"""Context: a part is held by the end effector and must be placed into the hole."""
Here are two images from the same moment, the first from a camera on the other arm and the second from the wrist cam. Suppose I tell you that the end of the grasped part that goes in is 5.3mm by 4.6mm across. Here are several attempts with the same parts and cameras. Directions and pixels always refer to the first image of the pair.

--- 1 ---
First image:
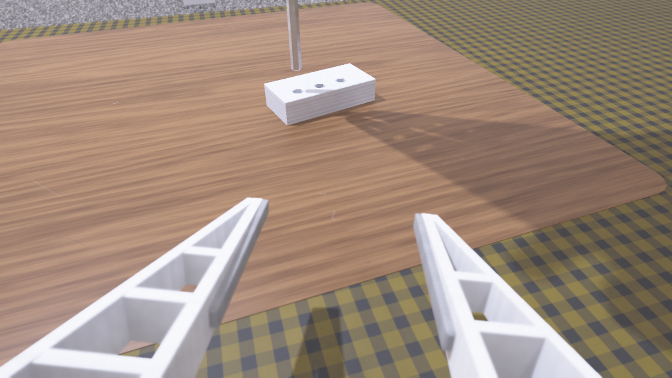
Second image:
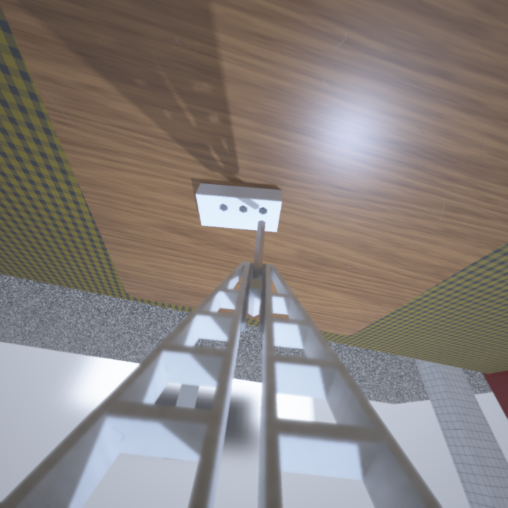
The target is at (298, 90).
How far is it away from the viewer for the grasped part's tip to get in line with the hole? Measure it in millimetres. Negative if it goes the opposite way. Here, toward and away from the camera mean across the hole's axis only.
0.0
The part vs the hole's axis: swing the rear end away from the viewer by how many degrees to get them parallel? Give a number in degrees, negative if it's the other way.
0.0
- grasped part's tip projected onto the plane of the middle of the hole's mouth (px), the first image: (298, 90)

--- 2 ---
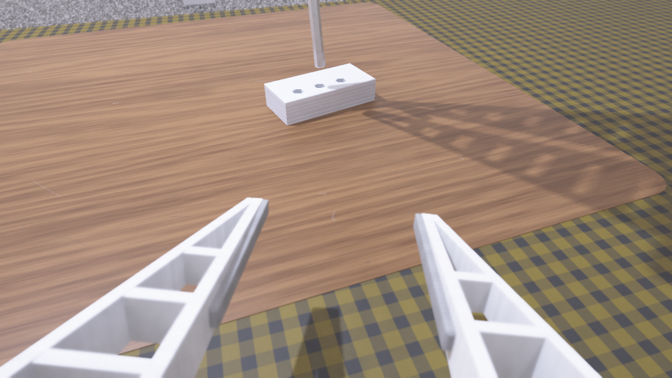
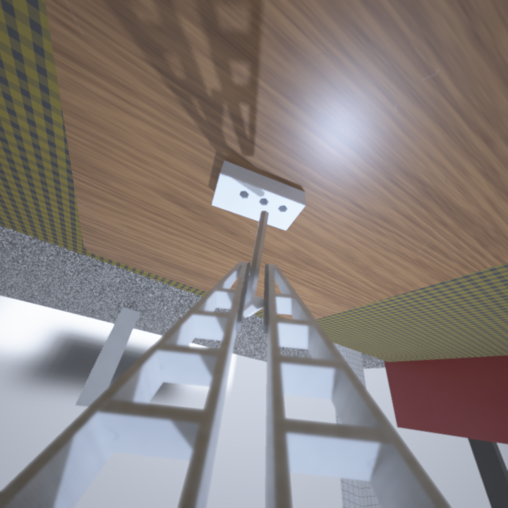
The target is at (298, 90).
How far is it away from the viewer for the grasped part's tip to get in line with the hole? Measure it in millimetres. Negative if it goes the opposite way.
-3.5
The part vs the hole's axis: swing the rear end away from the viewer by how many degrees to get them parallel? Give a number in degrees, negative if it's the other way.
-7.4
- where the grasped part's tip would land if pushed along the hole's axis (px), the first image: (320, 87)

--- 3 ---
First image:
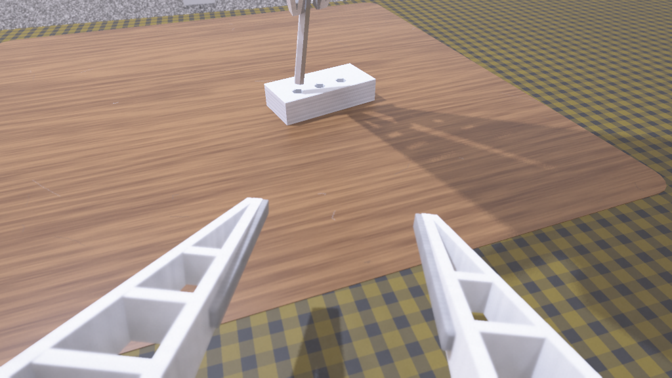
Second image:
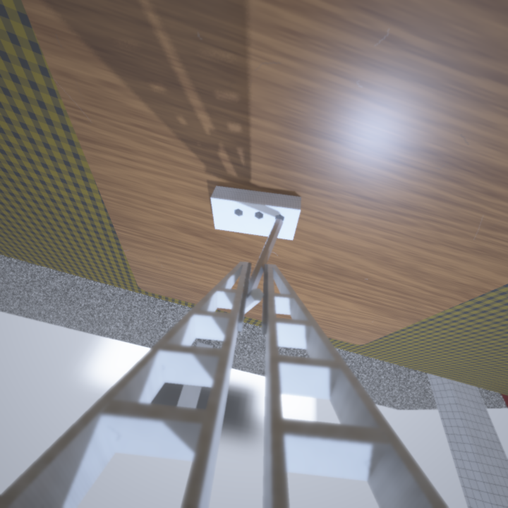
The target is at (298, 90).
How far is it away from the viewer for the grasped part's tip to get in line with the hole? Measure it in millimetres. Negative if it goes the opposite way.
1.5
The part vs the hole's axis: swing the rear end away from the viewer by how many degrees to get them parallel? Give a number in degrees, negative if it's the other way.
-8.6
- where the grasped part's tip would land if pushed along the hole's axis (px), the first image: (299, 92)

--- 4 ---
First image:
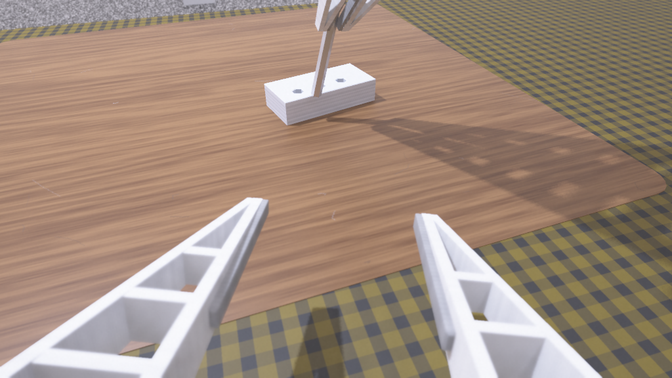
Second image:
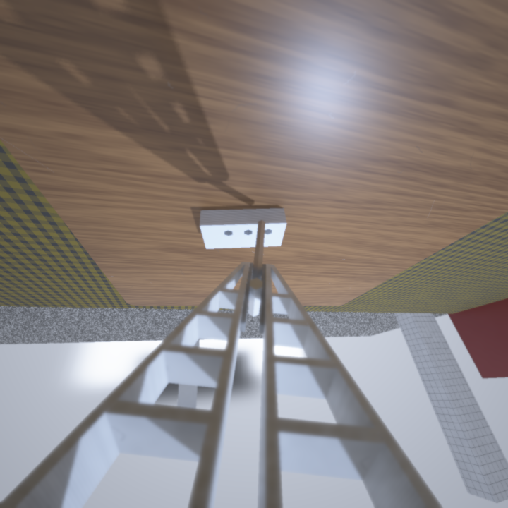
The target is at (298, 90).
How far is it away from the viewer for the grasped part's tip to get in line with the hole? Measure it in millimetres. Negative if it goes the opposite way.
7.2
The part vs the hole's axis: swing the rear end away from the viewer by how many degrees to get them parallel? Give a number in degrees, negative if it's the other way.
4.2
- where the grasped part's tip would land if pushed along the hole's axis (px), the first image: (316, 96)

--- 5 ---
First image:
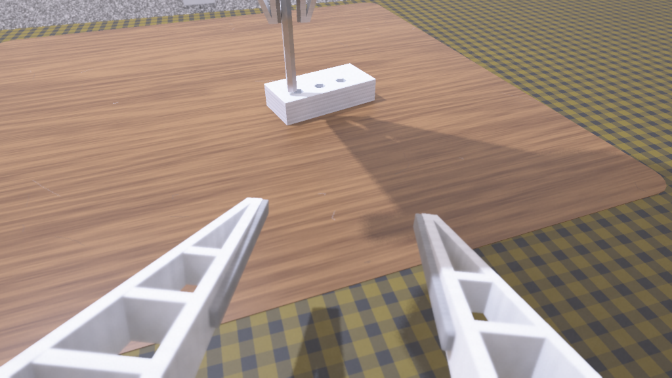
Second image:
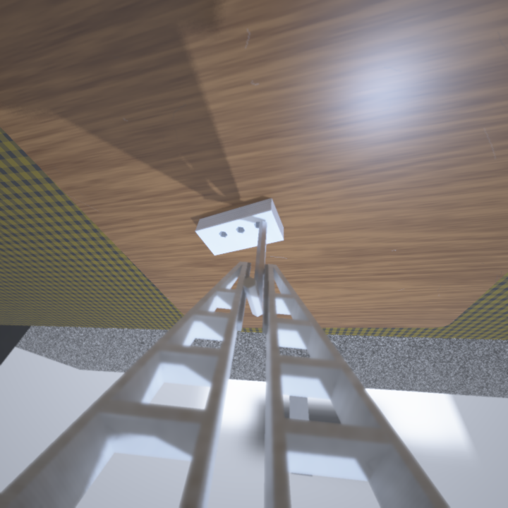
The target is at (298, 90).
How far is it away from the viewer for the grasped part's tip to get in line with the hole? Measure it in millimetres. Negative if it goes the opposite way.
3.3
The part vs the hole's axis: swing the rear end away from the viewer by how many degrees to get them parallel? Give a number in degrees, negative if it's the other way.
0.9
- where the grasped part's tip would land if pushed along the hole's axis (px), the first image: (292, 94)
